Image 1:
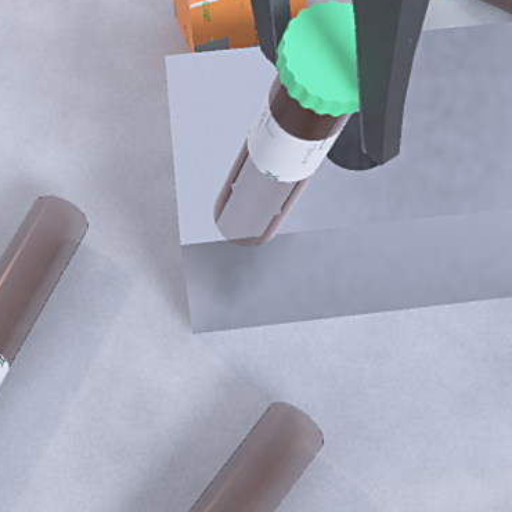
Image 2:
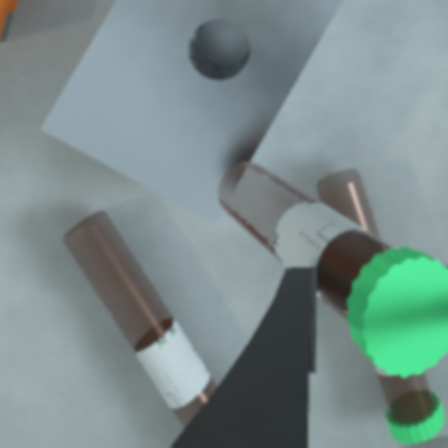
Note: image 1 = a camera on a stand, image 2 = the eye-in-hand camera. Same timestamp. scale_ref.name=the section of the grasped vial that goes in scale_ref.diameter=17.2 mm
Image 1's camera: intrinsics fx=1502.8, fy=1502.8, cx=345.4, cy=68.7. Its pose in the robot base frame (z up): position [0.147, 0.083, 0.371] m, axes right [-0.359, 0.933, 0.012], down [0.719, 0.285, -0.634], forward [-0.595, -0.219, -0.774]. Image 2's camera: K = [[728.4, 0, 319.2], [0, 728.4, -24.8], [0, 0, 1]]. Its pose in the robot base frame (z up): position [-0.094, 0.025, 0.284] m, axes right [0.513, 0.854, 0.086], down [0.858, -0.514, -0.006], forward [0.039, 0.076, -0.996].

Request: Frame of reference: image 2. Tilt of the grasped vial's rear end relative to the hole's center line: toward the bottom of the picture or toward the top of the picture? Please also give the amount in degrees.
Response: Up, 1.4°
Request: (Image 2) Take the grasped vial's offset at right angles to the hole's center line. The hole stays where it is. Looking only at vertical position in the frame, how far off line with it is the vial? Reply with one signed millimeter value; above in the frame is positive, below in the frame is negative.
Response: -41.9 mm
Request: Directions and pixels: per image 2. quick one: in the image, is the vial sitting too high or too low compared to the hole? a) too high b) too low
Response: b
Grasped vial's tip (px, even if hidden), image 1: x=246, y=215
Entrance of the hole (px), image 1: x=357, y=140
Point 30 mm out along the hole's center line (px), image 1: x=359, y=70
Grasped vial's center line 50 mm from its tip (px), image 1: x=286, y=143
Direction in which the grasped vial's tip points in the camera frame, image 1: [-0.23, 0.40, 0.88]
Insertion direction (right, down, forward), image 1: [-0.01, 0.63, 0.77]
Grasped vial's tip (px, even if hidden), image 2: x=244, y=189
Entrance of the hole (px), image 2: x=219, y=49
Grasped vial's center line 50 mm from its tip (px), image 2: x=308, y=237
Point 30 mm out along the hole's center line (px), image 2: x=213, y=59
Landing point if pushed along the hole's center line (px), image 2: x=244, y=178
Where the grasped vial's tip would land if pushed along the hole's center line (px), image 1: x=248, y=241
